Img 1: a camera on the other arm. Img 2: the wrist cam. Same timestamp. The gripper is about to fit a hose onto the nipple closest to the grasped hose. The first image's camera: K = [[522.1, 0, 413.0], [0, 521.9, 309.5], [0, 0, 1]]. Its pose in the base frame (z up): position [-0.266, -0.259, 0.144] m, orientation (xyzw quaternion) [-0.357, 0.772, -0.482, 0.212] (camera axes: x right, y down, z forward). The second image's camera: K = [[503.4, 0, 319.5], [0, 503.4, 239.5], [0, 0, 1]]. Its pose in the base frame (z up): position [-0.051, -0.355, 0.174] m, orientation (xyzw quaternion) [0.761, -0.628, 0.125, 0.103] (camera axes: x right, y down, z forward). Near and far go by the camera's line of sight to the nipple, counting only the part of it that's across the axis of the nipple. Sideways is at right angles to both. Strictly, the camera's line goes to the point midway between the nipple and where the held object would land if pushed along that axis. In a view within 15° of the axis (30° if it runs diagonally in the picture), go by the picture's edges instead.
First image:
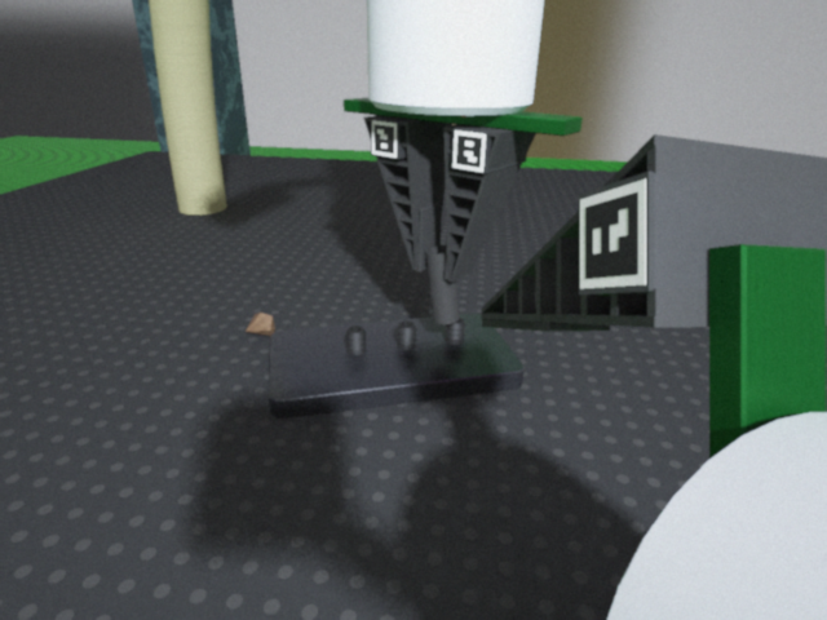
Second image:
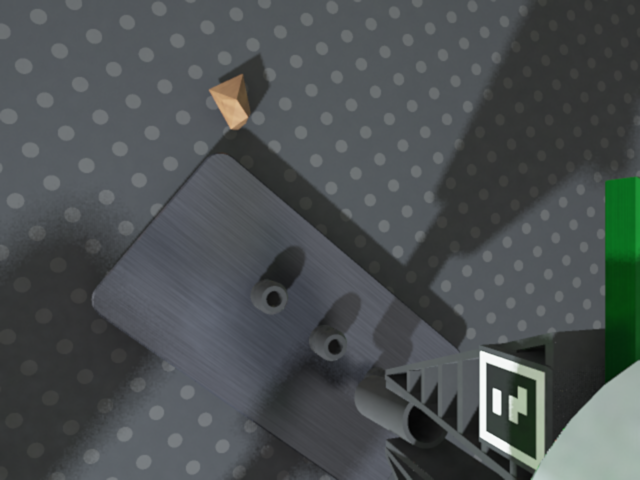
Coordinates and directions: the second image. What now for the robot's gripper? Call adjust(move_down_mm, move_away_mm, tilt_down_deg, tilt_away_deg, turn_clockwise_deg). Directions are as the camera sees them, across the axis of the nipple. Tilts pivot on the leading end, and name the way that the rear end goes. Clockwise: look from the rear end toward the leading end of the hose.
adjust(-5.1, 7.5, 4, 7, 0)
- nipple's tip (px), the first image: [455, 320]
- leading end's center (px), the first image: [446, 319]
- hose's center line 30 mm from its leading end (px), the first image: [441, 266]
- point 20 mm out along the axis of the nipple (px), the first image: [457, 287]
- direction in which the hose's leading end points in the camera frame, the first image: [0.12, 0.90, 0.41]
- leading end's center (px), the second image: [373, 396]
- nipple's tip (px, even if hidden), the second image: [391, 391]
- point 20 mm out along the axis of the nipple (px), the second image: [419, 408]
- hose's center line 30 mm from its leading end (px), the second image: [411, 414]
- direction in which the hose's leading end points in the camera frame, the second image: [-0.27, 0.13, 0.96]
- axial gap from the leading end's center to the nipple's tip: 4.2 mm
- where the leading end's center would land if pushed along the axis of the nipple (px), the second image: [368, 393]
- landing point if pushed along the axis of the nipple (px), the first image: [446, 325]

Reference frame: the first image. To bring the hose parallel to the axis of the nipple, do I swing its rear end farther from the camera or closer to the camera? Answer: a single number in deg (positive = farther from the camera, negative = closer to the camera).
-1.4
